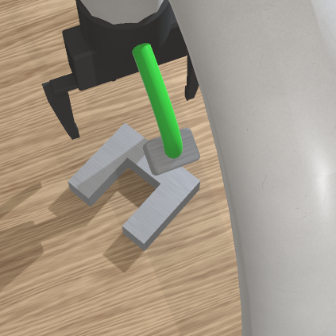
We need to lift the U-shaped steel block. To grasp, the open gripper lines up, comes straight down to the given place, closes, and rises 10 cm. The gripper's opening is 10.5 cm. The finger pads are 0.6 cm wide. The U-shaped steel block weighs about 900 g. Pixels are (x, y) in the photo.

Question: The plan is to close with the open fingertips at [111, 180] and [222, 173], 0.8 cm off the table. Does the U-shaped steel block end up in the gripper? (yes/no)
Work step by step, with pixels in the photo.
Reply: Way in: a finger hits the U-shaped steel block at [108, 177].
Answer: no
